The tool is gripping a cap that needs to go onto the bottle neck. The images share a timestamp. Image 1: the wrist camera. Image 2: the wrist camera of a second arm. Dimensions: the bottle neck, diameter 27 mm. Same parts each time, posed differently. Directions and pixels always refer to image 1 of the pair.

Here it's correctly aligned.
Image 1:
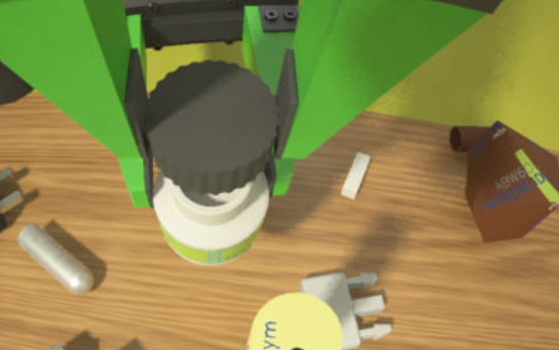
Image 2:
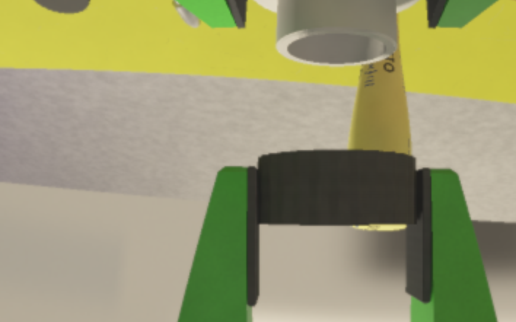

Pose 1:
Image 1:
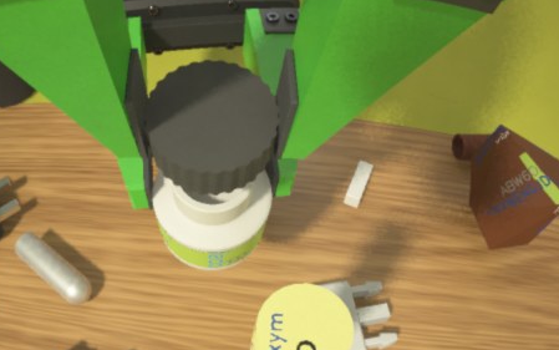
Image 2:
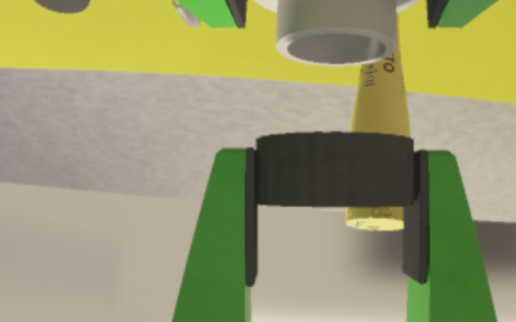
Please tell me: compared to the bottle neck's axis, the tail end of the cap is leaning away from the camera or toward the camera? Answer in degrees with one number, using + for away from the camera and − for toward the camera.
-3
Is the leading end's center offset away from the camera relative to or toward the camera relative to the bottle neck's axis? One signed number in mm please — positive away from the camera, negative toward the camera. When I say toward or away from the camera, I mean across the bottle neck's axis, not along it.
0.0
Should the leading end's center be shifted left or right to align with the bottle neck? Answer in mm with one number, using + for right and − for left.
+0.4
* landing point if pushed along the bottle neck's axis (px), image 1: x=211, y=172

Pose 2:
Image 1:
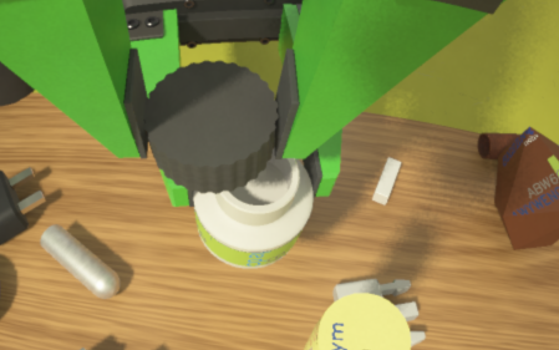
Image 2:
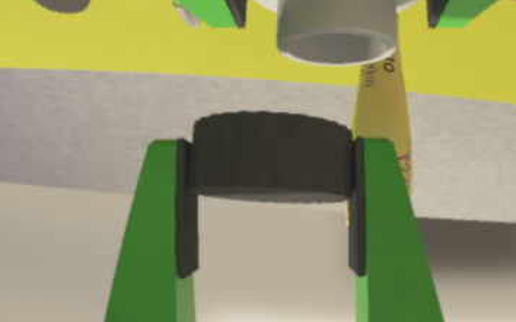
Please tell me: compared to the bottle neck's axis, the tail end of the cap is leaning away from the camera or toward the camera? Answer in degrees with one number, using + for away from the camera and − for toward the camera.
+3
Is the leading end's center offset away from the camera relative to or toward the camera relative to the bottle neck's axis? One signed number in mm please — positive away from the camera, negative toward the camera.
0.0
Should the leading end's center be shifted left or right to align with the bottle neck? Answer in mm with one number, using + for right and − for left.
+13.7
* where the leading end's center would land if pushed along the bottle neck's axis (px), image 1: x=213, y=169
